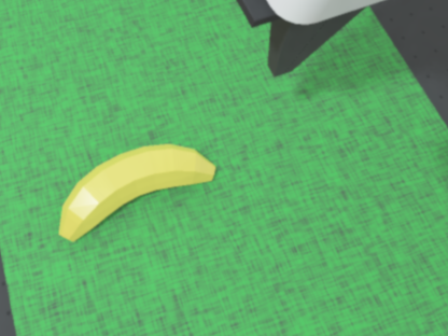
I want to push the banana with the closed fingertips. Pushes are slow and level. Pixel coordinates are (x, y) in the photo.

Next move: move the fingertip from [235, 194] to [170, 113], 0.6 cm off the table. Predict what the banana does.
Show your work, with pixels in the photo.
In the photo, it goes mostly up.
The center of mass is at [132, 180].
The push's line passes right of the center of mass.
Pushing up, right of the center of mass, turns it counterclockwise.
Answer: It slides, and turns counterclockwise by about 40° (seen from above).
